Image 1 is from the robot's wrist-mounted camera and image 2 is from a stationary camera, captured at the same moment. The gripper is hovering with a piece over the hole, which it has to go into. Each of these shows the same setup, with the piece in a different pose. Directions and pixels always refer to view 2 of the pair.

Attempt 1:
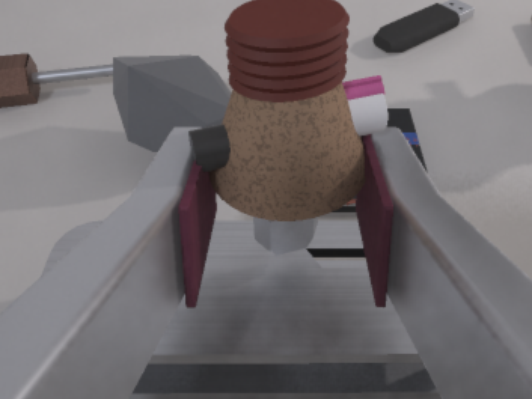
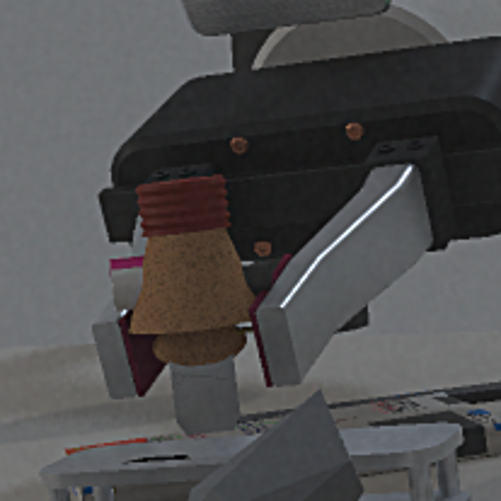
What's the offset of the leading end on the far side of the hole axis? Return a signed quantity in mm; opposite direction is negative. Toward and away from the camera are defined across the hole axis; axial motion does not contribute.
-3.9
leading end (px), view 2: [210, 431]
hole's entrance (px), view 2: [160, 458]
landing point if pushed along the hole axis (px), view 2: [213, 454]
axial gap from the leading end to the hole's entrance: 5.3 mm

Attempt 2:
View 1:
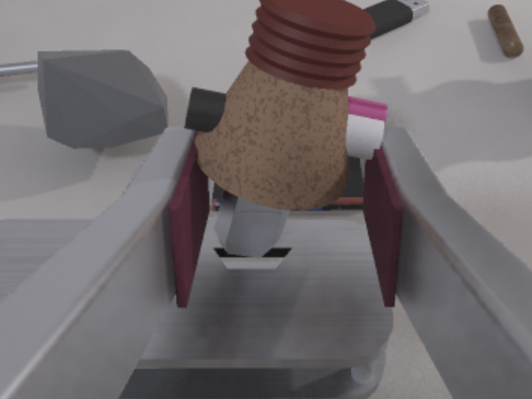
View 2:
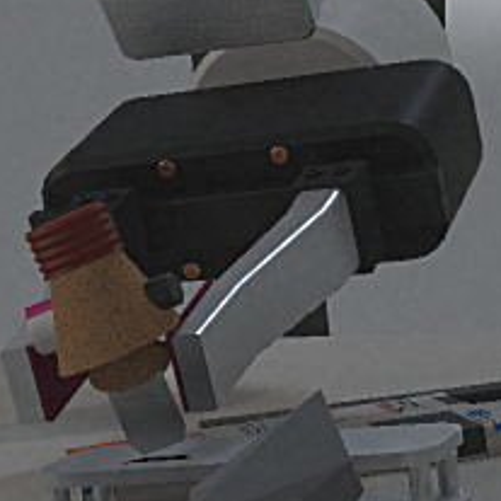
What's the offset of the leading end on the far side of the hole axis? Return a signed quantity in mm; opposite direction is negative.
-0.4
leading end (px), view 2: [166, 446]
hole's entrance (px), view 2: [160, 458]
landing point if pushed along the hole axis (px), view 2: [167, 457]
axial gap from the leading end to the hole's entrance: 2.8 mm

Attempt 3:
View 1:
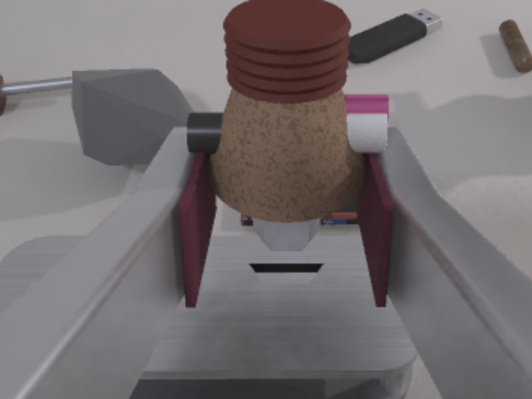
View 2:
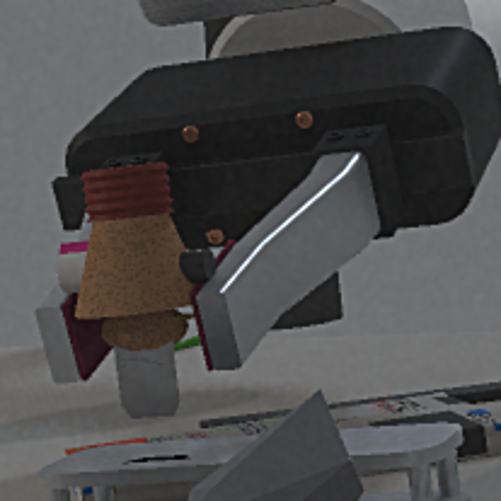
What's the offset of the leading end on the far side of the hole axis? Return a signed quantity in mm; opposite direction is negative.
0.0
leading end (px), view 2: [155, 416]
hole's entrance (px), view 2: [160, 458]
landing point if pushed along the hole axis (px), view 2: [160, 458]
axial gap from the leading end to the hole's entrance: 10.1 mm

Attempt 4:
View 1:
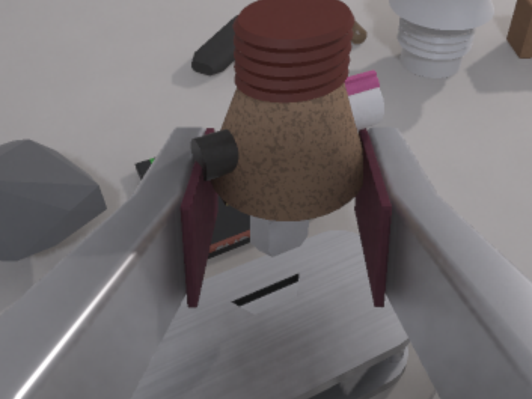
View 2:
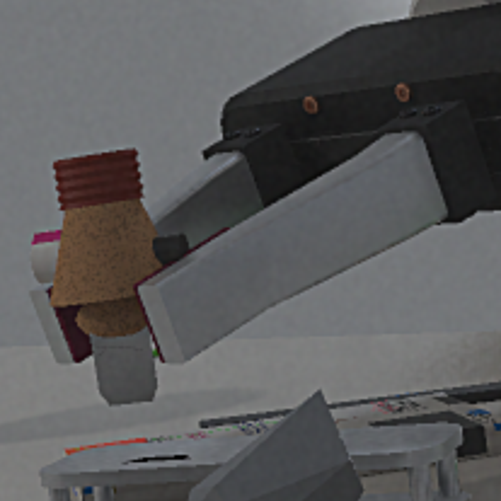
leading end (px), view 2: [133, 402]
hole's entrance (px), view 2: [160, 458]
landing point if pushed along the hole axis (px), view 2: [141, 461]
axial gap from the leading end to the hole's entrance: 13.9 mm
